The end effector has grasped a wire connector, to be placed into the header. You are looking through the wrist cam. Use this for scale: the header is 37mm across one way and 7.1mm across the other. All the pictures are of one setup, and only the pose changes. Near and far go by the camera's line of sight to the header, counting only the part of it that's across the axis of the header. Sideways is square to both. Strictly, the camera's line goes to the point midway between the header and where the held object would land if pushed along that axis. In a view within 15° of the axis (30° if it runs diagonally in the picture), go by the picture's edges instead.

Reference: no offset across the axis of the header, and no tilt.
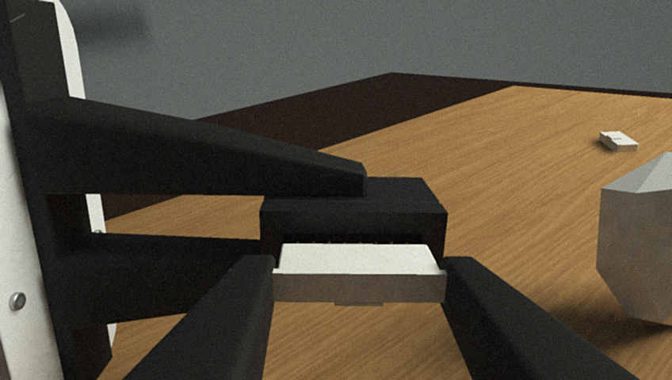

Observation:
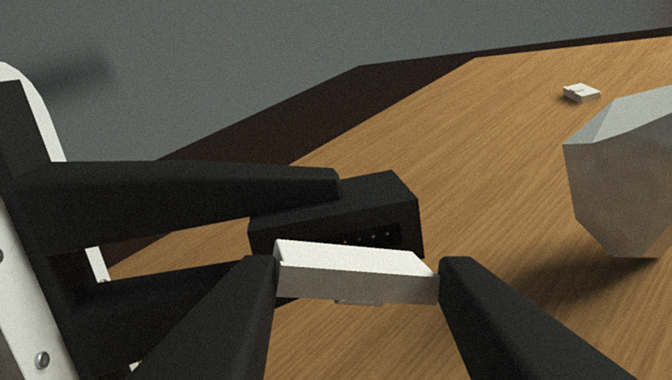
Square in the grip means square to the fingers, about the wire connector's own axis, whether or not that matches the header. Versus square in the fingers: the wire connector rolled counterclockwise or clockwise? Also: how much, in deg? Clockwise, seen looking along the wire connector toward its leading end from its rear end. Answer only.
Clockwise, 10°
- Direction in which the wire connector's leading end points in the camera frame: [-0.24, -0.27, 0.93]

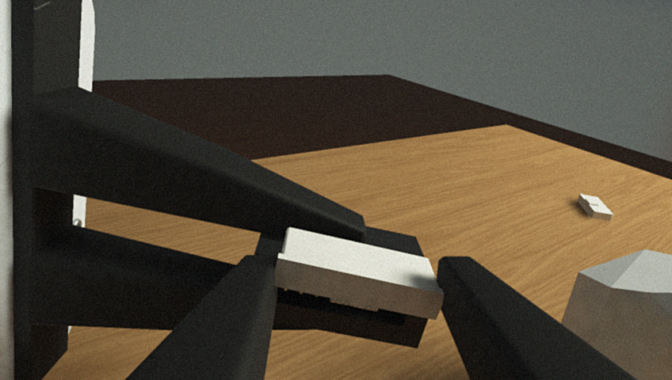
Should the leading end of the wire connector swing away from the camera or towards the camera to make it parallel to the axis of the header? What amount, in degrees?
Away, 2°
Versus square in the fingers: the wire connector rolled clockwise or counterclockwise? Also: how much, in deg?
Clockwise, 13°
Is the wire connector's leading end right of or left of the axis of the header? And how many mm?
Right, 5.3 mm
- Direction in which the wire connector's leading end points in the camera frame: [0.00, -0.38, 0.92]

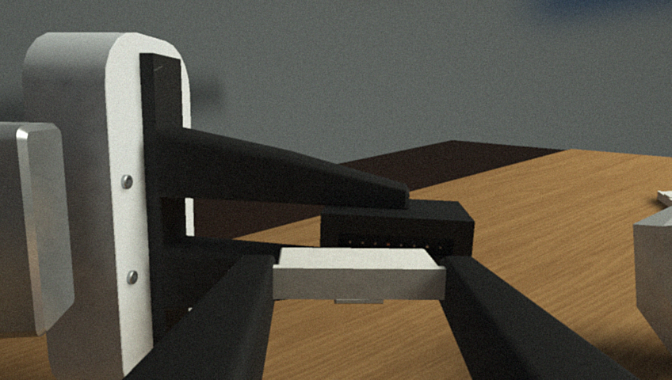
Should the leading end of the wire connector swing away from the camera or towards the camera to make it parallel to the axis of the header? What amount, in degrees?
0°
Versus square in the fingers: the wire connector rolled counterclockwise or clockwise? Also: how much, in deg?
Clockwise, 1°
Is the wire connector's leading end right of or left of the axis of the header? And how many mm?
Left, 11.7 mm
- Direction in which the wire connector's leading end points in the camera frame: [-0.05, -0.18, 0.98]

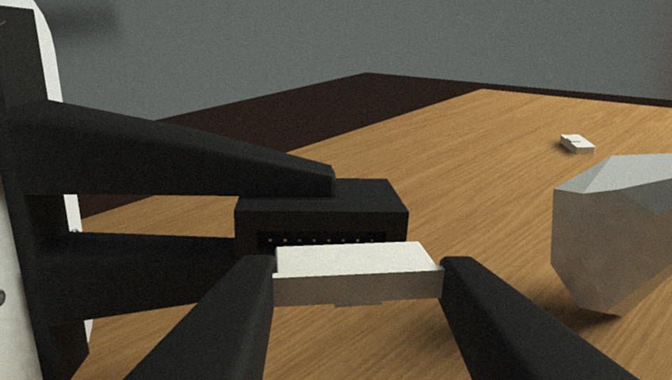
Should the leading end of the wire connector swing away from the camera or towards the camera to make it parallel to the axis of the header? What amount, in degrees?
Away, 1°
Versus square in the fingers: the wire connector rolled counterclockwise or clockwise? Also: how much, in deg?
0°
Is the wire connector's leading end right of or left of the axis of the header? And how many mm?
Right, 6.3 mm
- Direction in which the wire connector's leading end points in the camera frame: [-0.13, -0.32, 0.94]

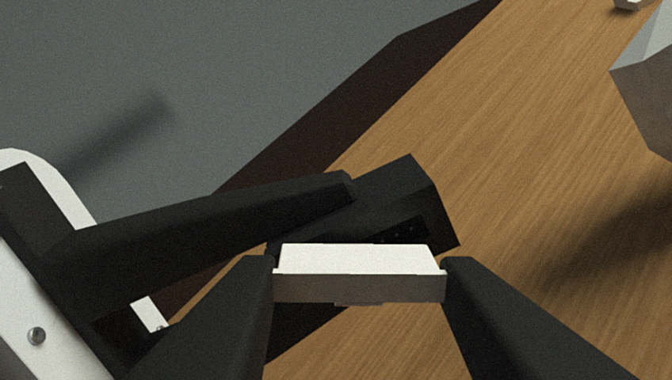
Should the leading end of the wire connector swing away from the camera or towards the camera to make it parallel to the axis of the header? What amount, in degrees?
0°
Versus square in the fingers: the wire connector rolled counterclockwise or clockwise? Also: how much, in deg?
0°
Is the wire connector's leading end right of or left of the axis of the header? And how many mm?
Left, 1.8 mm
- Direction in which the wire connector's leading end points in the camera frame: [-0.02, -0.32, 0.95]

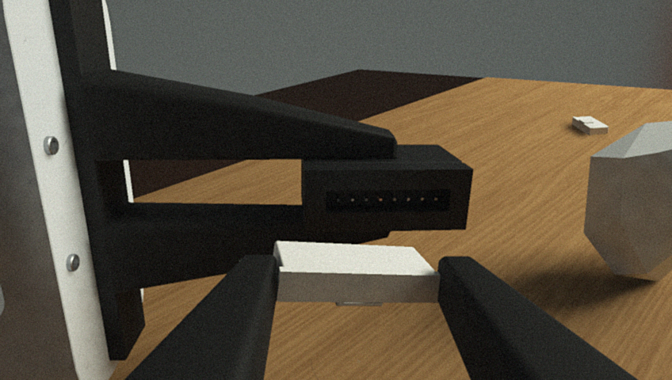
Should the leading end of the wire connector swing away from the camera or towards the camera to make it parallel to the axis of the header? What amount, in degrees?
Away, 4°
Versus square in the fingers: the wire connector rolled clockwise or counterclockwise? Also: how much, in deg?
Clockwise, 8°
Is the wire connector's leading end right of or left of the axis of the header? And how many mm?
Left, 16.7 mm
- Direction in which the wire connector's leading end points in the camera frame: [-0.24, -0.33, 0.92]
